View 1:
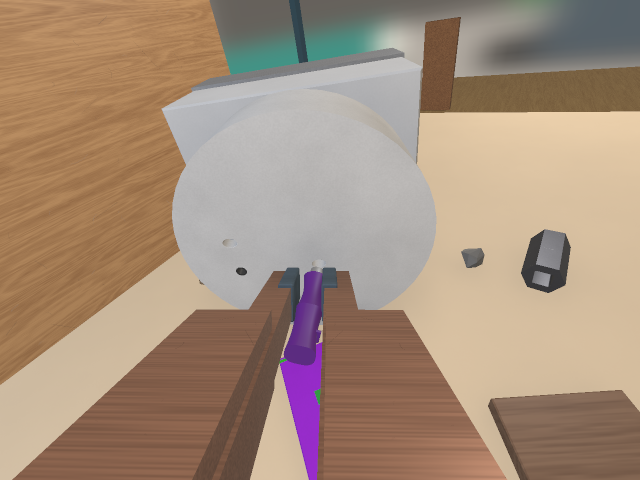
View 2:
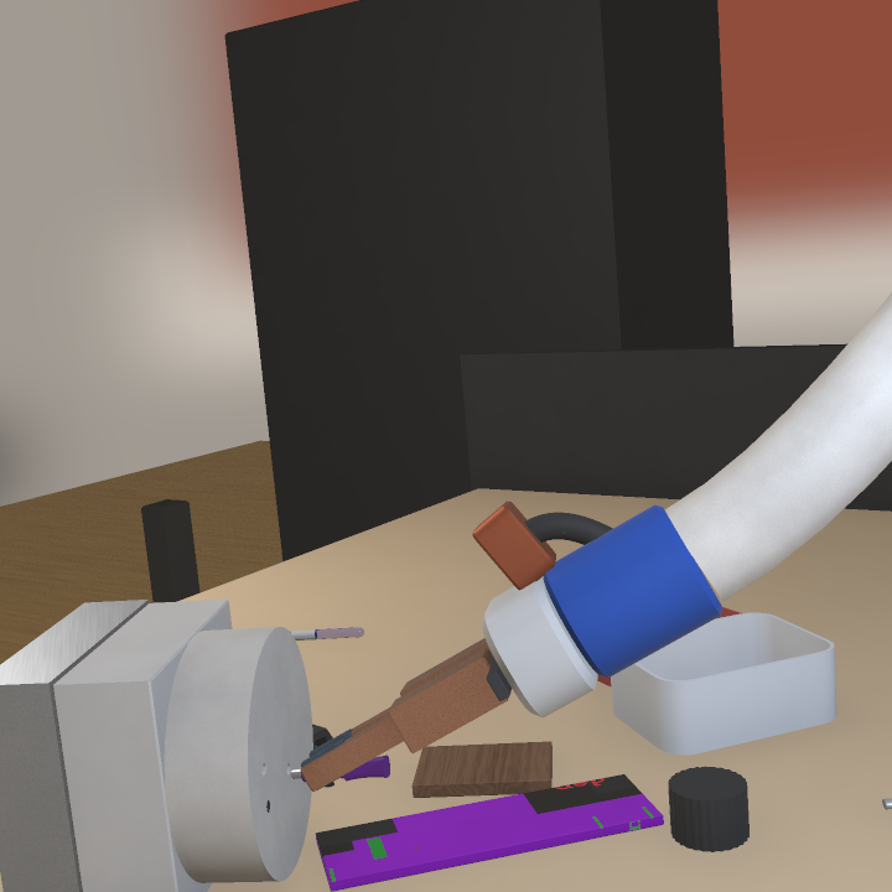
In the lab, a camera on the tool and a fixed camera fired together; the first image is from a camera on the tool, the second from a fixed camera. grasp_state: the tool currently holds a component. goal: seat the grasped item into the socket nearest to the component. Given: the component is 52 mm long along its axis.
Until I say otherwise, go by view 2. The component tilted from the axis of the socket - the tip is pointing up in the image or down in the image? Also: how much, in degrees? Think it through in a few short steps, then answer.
Tip at (293, 774)
50 mm back along its center line: (383, 766)
If it were straight, that would be at (386, 771)
The difference has a component of 4.5 px up in the image
At about 1.99 px/mm, that's 4.5 / 1.99 = 2.3 mm
Its back end leans asin(2.3 / 50) = 3° that way, so its tip points down in the image
Answer: 3° down
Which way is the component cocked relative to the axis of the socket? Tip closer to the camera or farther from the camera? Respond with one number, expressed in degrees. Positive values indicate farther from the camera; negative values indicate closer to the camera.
7
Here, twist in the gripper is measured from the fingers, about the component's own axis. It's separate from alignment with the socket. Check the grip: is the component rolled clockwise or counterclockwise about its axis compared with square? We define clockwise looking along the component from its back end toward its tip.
clockwise
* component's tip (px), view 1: (317, 270)
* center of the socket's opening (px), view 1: (318, 263)
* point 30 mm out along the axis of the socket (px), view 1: (317, 308)
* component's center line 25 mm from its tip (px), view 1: (310, 304)
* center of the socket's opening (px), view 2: (288, 769)
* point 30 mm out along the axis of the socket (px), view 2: (344, 767)
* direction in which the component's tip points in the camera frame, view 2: [-0.96, 0.14, 0.23]
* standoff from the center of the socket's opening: 2.6 mm
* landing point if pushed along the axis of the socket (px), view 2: (288, 774)
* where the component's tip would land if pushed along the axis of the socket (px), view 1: (317, 267)
